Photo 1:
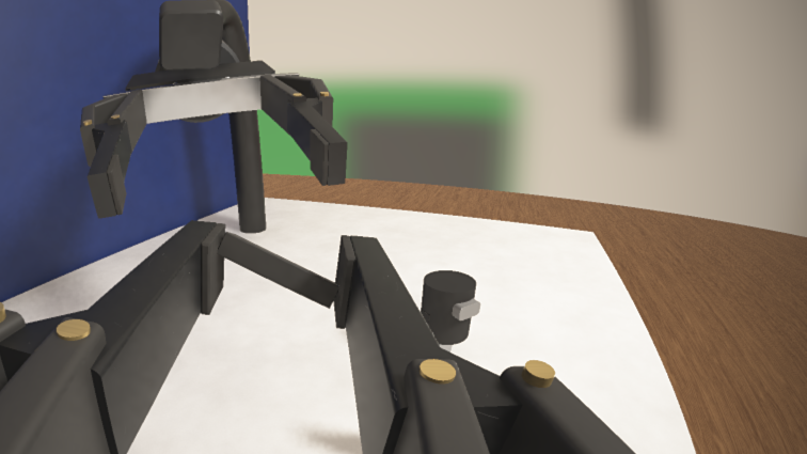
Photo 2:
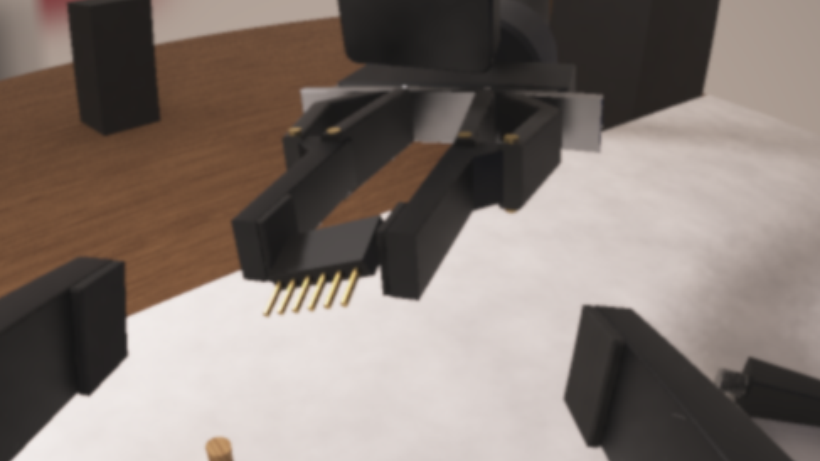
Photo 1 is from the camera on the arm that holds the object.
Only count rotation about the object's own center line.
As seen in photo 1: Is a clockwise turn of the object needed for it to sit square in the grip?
no
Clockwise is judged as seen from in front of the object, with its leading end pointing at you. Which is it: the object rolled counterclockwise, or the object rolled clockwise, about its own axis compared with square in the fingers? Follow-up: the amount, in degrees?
counterclockwise, 20°
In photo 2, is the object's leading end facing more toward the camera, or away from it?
toward
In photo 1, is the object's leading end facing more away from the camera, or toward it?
away
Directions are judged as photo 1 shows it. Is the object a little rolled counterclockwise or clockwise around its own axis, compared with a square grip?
clockwise
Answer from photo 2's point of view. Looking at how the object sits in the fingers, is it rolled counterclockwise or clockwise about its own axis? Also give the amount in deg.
counterclockwise, 20°
